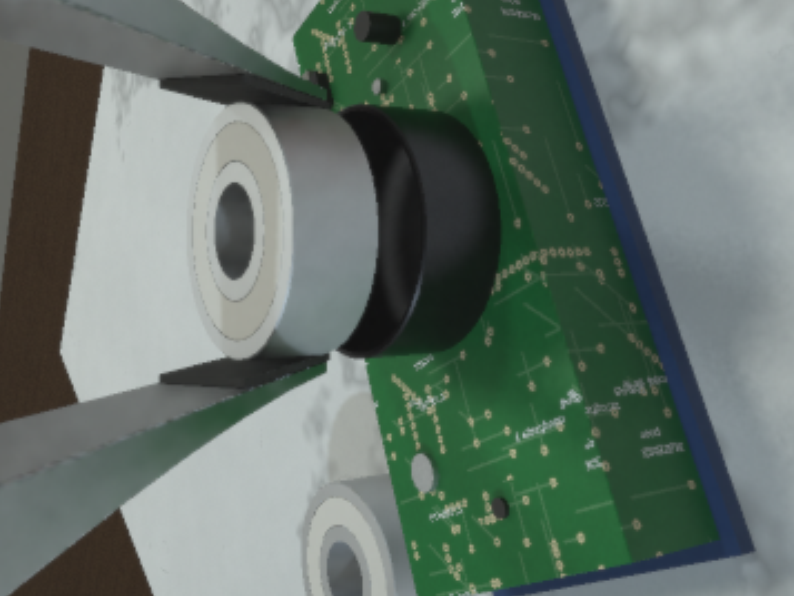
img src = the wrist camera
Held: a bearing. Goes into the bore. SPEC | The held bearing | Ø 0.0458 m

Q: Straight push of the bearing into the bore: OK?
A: Yes. It's lined up and straight, so guide it straight in.
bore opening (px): (351, 231)
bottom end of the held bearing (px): (311, 231)
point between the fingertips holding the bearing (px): (293, 231)
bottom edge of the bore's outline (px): (351, 351)
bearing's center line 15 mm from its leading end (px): (237, 231)
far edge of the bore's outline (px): (295, 231)
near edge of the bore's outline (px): (420, 231)
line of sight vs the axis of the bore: 59°
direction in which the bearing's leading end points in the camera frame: [0.84, 0.00, 0.54]
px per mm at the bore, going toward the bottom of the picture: 5.2
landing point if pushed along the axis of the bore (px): (351, 231)
